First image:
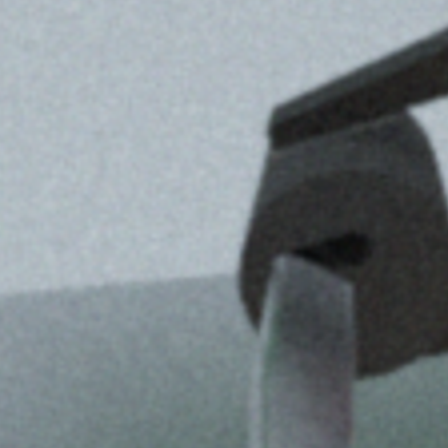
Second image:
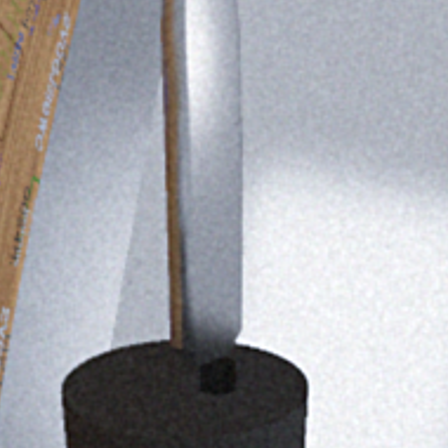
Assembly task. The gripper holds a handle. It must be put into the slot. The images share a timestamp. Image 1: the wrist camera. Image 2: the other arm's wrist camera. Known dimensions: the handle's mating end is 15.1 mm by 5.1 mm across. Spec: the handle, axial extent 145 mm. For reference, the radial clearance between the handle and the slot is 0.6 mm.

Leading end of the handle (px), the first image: (313, 273)
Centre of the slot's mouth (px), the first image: (327, 256)
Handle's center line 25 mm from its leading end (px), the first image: (308, 330)
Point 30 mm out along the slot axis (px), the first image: (324, 323)
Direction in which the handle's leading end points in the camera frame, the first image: [0.08, -0.29, 0.95]
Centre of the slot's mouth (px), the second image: (217, 374)
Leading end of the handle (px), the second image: (207, 358)
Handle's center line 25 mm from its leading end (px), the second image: (206, 211)
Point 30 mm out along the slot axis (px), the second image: (216, 192)
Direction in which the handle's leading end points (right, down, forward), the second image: [0.03, 0.95, 0.30]
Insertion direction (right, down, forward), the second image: [0.03, 0.95, 0.30]
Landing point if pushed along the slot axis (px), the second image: (207, 366)
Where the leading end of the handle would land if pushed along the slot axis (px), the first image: (313, 270)
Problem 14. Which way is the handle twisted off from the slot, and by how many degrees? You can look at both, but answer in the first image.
Clockwise, 44.7°
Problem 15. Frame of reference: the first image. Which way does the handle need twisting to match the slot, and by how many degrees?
Counterclockwise, 44.7°
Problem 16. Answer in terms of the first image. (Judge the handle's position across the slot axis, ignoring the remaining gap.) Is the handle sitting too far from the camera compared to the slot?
Yes
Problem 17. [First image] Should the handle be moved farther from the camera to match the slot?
No
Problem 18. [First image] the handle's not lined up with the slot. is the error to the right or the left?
to the left
